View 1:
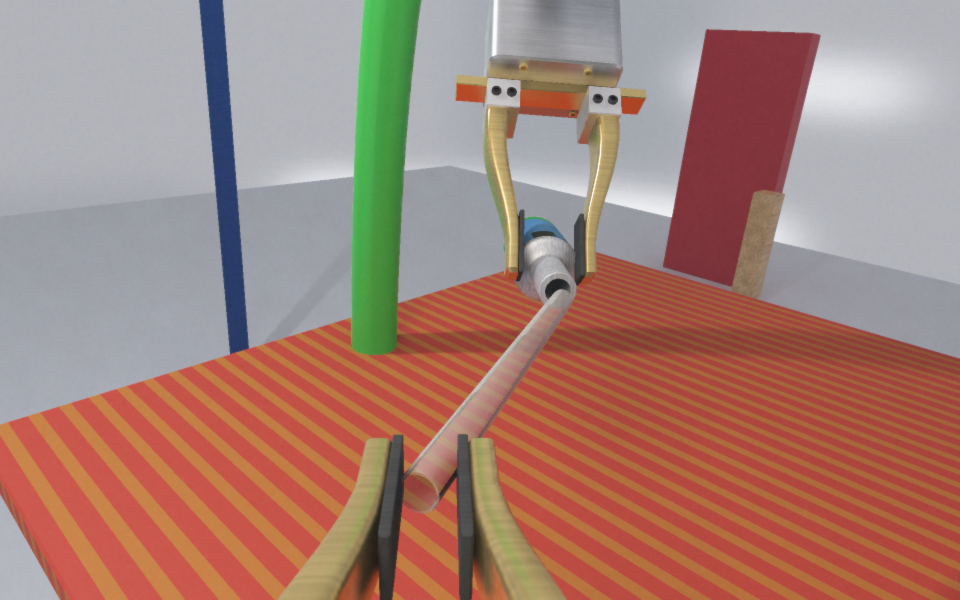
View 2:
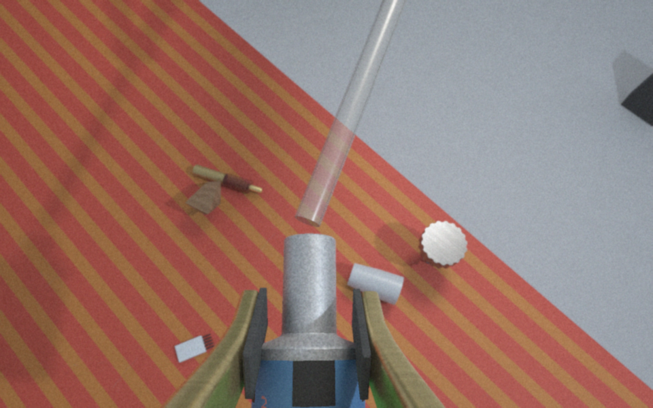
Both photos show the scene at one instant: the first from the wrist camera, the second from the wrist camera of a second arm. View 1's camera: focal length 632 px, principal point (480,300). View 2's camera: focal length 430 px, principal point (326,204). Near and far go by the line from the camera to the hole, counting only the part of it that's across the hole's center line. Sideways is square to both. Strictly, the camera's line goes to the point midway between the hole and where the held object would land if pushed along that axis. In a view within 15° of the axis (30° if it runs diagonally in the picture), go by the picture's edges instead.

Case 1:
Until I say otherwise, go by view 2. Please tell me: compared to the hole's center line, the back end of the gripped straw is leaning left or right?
Right

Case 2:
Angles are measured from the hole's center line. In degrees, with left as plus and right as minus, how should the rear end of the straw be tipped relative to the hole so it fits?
+21°

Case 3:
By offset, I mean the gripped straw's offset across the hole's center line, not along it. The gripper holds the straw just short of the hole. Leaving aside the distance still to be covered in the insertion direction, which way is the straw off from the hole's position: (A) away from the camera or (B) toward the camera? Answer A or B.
A

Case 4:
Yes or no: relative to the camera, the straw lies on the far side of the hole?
Yes

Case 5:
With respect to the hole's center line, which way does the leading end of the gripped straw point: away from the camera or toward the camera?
Away
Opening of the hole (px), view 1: (557,291)
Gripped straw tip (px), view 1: (562,299)
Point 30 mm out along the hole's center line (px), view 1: (569,312)
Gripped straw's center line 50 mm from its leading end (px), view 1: (538,331)
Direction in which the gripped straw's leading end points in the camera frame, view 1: [0.30, -0.24, 0.92]
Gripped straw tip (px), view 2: (307,221)
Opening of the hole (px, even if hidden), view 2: (309,239)
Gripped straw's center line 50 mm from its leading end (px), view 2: (354,103)
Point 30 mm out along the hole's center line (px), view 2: (310,159)
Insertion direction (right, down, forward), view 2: [0.00, 0.95, -0.31]
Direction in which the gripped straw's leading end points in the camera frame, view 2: [-0.35, 0.90, -0.27]
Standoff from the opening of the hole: 0.0070 m
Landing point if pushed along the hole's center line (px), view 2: (307,240)
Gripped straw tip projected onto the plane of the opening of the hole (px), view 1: (559,294)

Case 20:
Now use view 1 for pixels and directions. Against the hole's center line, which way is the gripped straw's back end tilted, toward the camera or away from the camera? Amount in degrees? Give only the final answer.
Toward, 13 degrees

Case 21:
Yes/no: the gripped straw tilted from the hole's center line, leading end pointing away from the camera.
Yes
